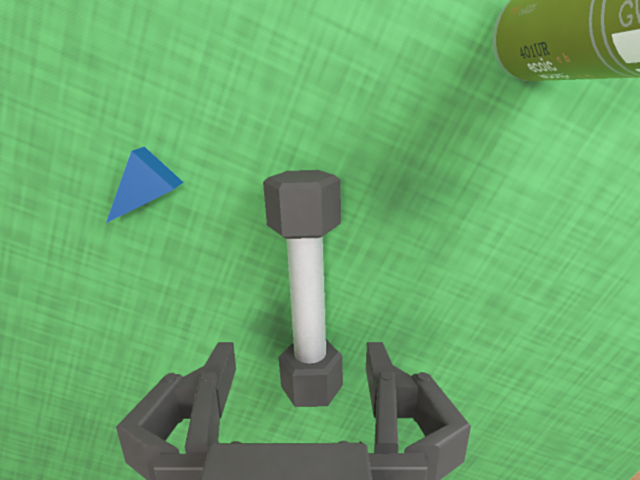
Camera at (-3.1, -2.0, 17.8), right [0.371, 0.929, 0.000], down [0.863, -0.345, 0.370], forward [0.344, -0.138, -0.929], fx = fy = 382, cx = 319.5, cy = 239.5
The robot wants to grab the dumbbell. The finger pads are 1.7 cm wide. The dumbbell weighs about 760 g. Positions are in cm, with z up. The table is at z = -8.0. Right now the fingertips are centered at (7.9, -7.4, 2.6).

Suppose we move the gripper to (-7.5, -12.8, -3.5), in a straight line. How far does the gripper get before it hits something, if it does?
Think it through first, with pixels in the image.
Path of the gripper's tip: (300, 356) to (95, 84)
Height above the table: 10.6 cm to 4.5 cm
Nothing is in the way.
Answer: All the way

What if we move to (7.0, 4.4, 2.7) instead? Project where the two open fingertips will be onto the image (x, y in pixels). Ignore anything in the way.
(469, 259) and (617, 259)

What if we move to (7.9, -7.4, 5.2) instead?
(222, 397) and (373, 396)

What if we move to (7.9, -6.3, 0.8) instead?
(261, 327) and (382, 326)

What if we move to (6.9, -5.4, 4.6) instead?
(258, 354) and (409, 354)

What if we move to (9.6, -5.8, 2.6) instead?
(279, 372) and (408, 371)

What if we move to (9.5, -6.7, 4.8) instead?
(256, 409) and (399, 409)

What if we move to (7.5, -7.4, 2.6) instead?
(231, 350) and (363, 349)
